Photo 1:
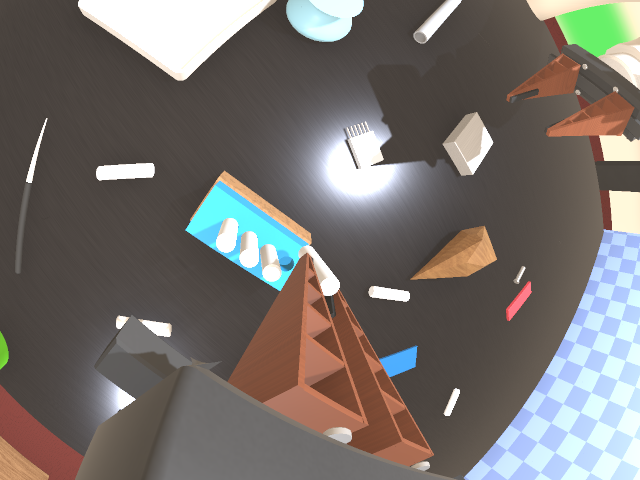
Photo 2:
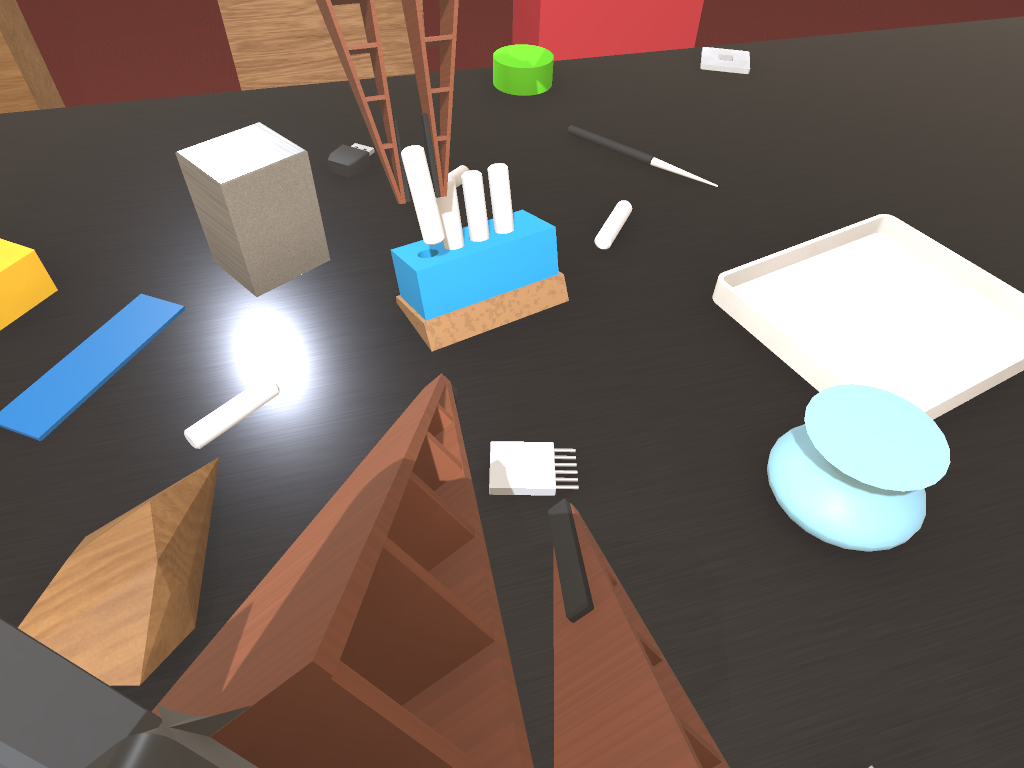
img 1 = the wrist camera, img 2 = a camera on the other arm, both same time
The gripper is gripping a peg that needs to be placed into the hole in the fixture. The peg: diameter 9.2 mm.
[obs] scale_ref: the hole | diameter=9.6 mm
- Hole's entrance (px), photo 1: (286, 263)
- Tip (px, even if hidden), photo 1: (306, 252)
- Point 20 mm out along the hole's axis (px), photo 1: (291, 278)
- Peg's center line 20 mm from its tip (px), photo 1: (316, 268)
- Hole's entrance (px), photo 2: (428, 253)
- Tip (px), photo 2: (434, 240)
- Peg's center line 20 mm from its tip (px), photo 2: (423, 196)
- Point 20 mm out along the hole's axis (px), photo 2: (420, 210)
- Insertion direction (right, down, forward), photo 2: [0.10, 0.82, 0.57]
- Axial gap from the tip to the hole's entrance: 11.0 mm
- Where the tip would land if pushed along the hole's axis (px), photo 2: (438, 264)
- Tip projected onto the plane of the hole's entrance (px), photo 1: (302, 246)
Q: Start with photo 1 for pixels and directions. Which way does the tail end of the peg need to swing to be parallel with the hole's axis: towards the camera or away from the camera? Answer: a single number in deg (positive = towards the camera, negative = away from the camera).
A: 3.5
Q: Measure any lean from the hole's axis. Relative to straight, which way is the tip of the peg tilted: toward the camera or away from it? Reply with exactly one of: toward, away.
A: toward
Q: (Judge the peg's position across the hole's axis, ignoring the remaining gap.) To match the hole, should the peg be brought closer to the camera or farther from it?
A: Farther
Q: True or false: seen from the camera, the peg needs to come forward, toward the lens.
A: False
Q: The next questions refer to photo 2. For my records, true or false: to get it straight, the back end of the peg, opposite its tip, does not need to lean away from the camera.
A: False
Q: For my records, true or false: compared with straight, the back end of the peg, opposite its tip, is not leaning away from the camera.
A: True
